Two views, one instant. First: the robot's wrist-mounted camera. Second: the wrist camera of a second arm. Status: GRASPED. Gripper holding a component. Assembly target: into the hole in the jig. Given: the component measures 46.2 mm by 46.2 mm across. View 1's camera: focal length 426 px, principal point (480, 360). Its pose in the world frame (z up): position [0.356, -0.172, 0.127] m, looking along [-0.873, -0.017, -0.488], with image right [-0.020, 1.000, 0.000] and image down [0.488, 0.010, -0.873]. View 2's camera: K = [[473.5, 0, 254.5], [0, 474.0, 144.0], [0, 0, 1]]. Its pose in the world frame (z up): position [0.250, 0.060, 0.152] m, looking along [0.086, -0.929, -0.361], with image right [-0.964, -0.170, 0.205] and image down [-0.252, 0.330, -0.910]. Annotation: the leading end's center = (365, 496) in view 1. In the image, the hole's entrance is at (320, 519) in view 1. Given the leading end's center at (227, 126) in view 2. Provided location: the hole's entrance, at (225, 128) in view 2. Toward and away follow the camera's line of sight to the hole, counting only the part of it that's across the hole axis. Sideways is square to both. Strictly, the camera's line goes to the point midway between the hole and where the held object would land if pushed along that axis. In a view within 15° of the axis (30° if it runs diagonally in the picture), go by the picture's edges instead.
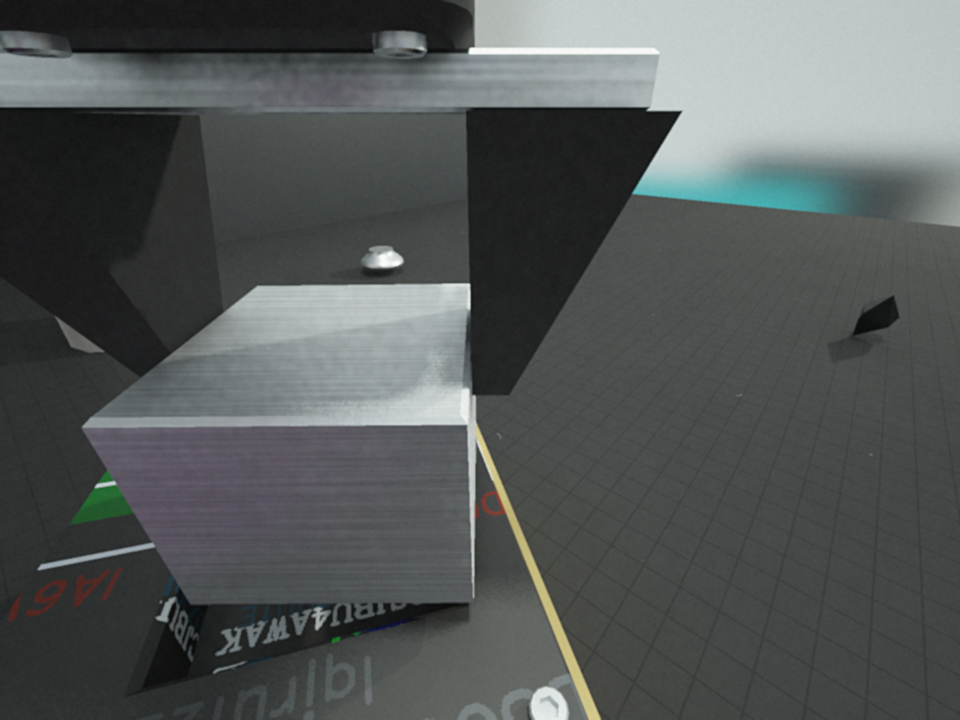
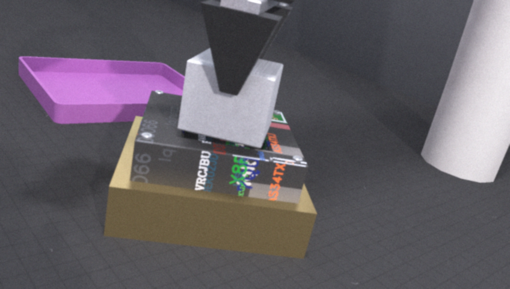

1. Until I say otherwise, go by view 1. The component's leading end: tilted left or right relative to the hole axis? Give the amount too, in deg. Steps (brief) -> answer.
Leading end at (365, 496)
30 mm back along its center line: (340, 376)
If it were straight, that would be at (343, 374)
The difference has a component of 3.3 px left
At about 5.97 px/mm, that's 3.3 / 5.97 = 0.6 mm
Its upper end leans asin(0.6 / 30) = 1° that way, so its leading end points right
So: right, 1 degree

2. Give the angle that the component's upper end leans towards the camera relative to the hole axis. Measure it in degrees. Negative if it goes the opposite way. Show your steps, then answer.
Leading end at (365, 496)
30 mm back along its center line: (340, 376)
If it were straight, that would be at (343, 374)
The difference has a component of 1.1 px closer to the camera
At about 2.84 px/mm, that's 1.1 / 2.84 = 0.4 mm
Its upper end leans asin(0.4 / 30) = 1° that way, so its leading end points farther from the camera
So: 1

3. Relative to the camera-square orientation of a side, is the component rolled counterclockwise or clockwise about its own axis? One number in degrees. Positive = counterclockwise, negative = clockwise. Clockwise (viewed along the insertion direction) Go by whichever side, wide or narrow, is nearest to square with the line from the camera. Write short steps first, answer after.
Across its leading end, its midline runs from (260, 497) to (470, 495)
Square to the camera, that would run from (249, 530) to (464, 467)
So it's rolled about 22° clockwise
So: -22

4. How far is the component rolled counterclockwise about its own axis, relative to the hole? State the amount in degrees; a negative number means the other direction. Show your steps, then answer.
Across its leading end, its midline runs from (260, 497) to (470, 495)
Matched to the hole, that would run from (251, 519) to (468, 475)
So it's rolled about 15° clockwise
So: -15

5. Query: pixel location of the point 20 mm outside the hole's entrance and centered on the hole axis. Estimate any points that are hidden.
(300, 446)

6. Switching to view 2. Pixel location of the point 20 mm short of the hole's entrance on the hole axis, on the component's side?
(232, 96)

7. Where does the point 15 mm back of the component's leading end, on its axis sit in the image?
(231, 102)

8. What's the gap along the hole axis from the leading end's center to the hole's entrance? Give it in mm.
4.5 mm

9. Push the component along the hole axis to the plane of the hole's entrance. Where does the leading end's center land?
(226, 133)

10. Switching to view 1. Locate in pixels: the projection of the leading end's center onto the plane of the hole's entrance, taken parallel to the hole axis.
(368, 511)

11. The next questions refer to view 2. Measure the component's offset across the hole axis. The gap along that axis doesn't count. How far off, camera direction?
9.8 mm too close to the camera.
